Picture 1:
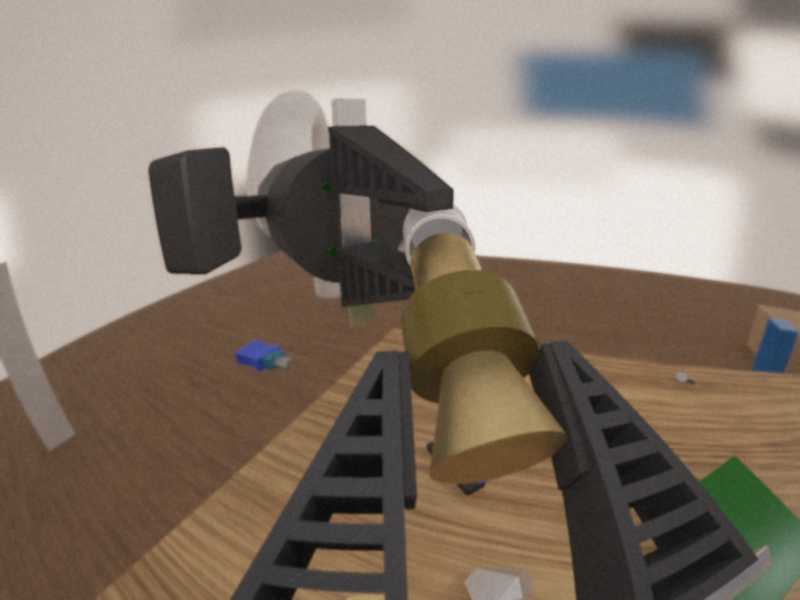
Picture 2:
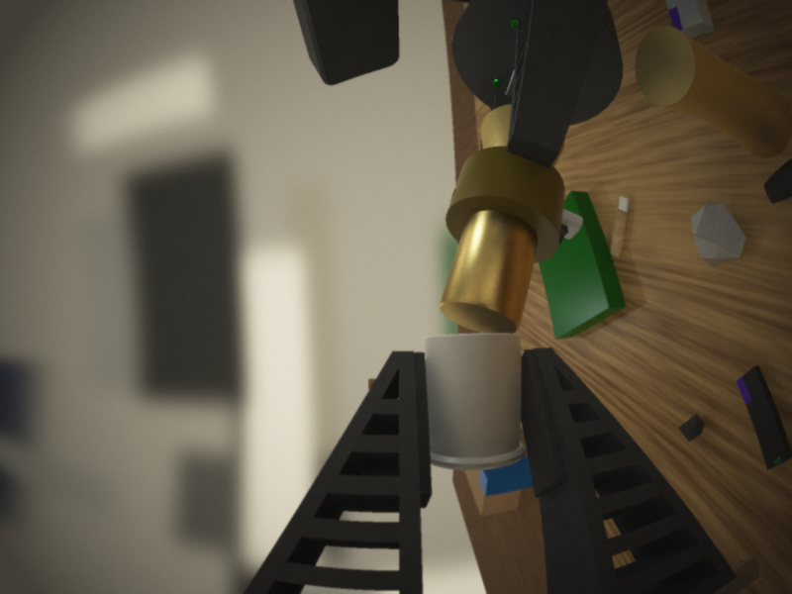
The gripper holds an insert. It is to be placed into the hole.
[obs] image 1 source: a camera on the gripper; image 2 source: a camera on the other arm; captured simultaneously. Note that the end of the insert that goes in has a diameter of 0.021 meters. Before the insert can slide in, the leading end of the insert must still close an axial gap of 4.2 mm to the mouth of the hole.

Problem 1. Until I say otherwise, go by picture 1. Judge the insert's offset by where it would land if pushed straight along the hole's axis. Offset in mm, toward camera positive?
-2 mm
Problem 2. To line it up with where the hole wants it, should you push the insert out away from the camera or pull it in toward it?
Pull in
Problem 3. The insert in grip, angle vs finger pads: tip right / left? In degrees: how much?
left, 4°
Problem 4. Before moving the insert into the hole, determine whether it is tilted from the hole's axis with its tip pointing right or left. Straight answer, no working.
left
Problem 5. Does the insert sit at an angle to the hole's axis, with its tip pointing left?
yes
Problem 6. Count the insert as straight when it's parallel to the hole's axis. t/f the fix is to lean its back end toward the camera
true
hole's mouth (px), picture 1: (440, 249)
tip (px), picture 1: (441, 258)
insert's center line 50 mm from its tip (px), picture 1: (481, 391)
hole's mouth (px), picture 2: (471, 336)
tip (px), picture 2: (478, 319)
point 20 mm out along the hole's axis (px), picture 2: (468, 258)
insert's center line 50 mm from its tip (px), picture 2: (515, 172)
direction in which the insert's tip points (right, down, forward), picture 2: [-0.34, 0.90, -0.29]
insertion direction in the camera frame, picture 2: [0.00, 0.99, -0.17]
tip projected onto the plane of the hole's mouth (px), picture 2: (478, 336)
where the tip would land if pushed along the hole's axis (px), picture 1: (440, 254)
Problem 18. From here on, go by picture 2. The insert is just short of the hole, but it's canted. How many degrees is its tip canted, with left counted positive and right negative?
+18°
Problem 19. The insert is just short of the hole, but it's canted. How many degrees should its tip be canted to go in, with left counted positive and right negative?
-18°
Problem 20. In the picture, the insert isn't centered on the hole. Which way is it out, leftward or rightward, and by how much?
Rightward, 2 mm
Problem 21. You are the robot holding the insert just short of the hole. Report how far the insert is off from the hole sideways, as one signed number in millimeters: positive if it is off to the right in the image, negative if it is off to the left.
+2 mm
